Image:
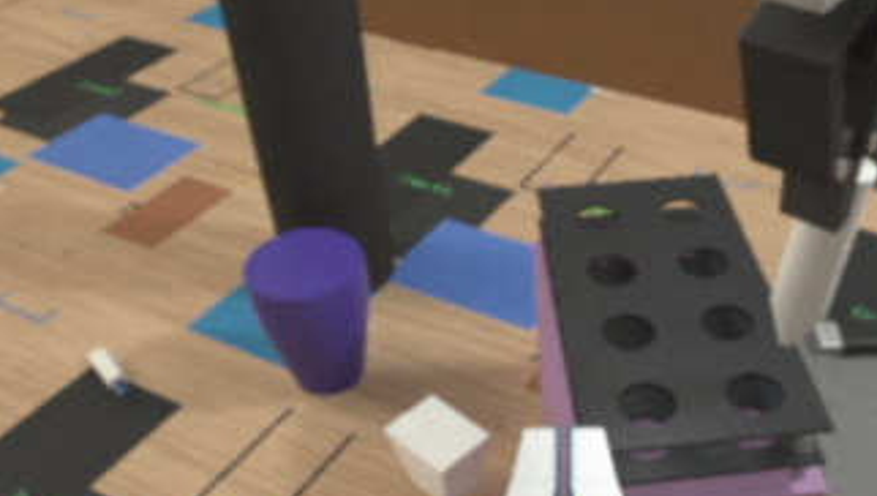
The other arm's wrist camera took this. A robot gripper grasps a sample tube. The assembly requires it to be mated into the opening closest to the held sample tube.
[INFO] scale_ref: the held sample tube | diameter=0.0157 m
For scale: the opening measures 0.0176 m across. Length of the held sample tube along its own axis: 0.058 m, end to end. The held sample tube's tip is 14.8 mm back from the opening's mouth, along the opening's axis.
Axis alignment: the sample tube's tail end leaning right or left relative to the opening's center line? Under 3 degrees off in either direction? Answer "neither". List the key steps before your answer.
Tip at x=785, y=342
30 mm back along its center line: x=814, y=258
If it were straight, that would be at x=802, y=259
The difference has a component of 11.9 px right
At about 3.81 px/mm, that's 11.9 / 3.81 = 3.1 mm
Its tail end leans asin(3.1 / 30) = 6° that way, so its tip points left
Answer: Right
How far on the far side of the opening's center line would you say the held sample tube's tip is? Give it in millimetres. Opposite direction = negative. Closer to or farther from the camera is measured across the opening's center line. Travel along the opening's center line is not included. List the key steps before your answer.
Tip at x=785, y=342, opening at x=754, y=392
Gap along the axis ≈ 14.8 mm
Pushed straight in, it lands at x=778, y=378
Its miss has a component of 18.5 px away from the camera
Scale that way ≈ 2.29 px/mm
Offset = 18.5 / 2.29 = 8.1 mm
Answer: 8.1
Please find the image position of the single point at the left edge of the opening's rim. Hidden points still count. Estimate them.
x=725, y=387
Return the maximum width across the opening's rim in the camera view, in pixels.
60 px
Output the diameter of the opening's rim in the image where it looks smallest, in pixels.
41 px
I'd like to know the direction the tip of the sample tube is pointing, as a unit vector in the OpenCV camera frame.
[-0.10, 0.74, 0.66]
